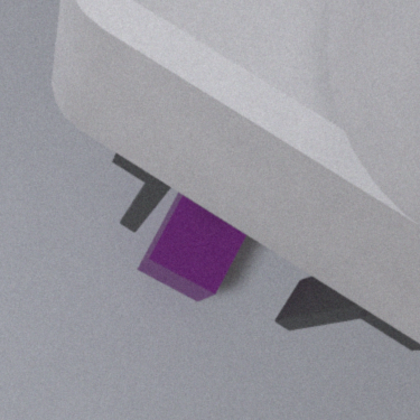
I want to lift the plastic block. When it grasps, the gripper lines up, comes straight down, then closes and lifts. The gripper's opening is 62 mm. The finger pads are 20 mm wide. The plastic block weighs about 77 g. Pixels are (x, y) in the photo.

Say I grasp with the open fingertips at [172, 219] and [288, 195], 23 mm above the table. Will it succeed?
No.
